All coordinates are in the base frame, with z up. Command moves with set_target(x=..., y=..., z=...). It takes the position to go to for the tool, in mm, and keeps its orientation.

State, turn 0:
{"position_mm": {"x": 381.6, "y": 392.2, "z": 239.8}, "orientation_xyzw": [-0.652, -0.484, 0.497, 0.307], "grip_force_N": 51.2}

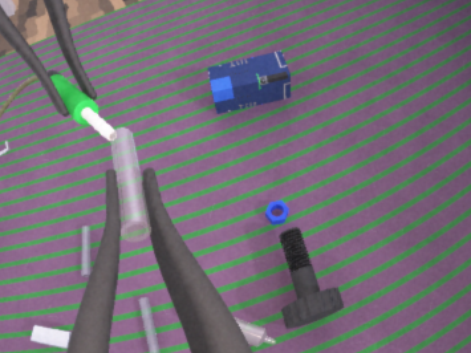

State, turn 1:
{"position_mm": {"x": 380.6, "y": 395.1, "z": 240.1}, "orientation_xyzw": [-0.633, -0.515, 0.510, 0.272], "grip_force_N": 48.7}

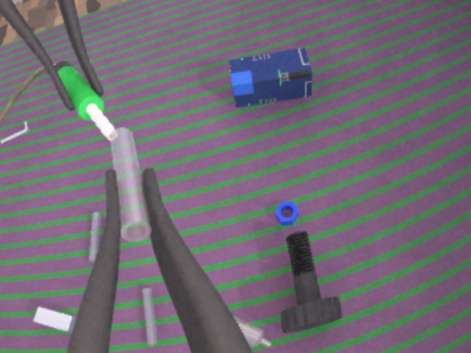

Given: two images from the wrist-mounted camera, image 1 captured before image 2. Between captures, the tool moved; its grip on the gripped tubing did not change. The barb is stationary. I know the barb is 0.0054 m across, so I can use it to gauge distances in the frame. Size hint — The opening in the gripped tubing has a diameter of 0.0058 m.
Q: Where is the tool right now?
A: {"x": 380.6, "y": 395.1, "z": 240.1}

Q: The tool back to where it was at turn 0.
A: set_target(x=381.6, y=392.2, z=239.8)

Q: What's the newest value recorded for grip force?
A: 48.7 N
